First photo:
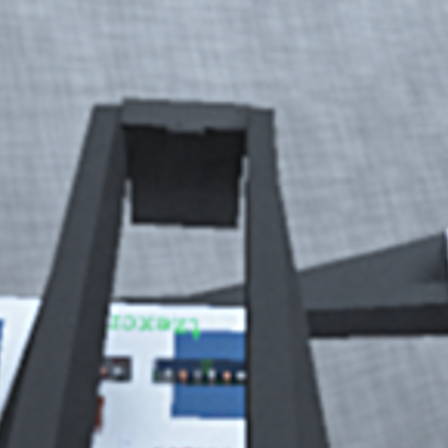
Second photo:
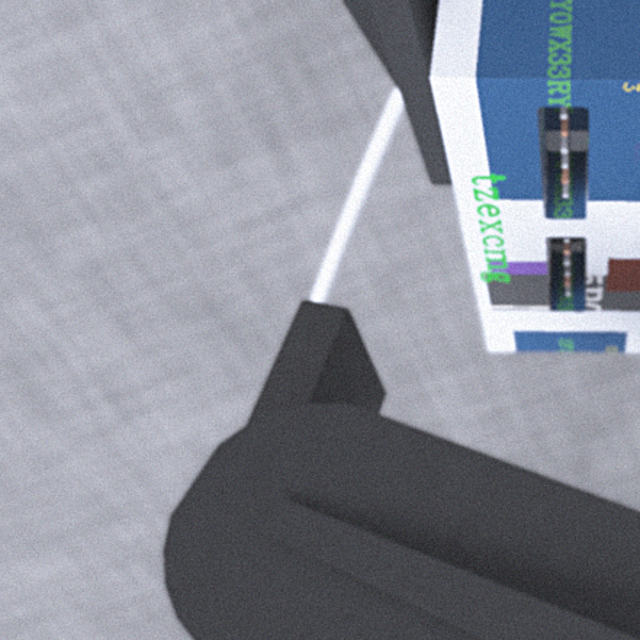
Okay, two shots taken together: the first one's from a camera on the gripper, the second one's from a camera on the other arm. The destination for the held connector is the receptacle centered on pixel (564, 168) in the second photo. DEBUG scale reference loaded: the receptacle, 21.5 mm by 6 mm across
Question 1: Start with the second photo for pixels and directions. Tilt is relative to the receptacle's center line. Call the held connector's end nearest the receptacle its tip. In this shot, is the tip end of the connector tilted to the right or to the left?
It's tilted to the right.
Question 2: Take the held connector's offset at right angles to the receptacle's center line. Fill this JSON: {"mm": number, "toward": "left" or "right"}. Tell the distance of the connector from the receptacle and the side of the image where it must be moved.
{"mm": 23, "toward": "right"}
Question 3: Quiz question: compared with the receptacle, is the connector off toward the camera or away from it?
Away from it
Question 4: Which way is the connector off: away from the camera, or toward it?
away
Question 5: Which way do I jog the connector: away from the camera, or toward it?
toward
